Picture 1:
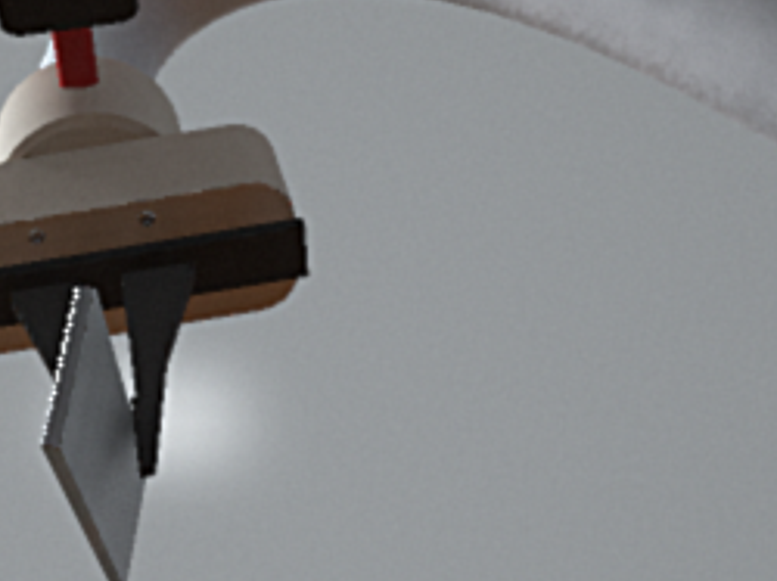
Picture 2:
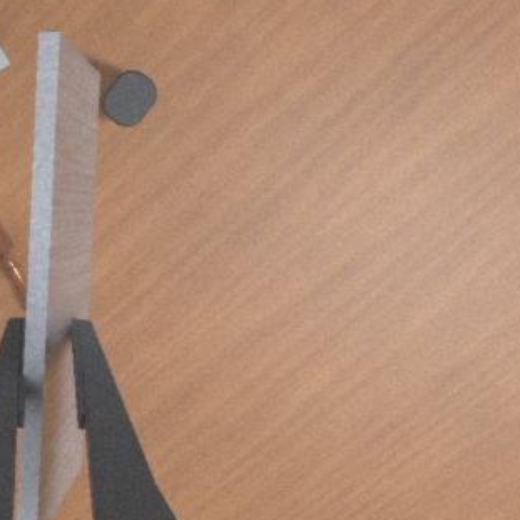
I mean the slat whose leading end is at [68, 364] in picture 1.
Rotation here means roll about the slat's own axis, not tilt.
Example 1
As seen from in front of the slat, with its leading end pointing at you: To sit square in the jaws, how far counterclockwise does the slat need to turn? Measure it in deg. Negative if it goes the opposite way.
+18

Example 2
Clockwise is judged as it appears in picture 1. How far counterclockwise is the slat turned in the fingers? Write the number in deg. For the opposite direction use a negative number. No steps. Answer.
-18

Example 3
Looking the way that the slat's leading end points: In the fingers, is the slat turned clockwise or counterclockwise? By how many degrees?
18° counterclockwise

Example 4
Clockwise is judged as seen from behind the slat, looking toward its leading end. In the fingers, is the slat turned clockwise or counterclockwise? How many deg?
18° counterclockwise
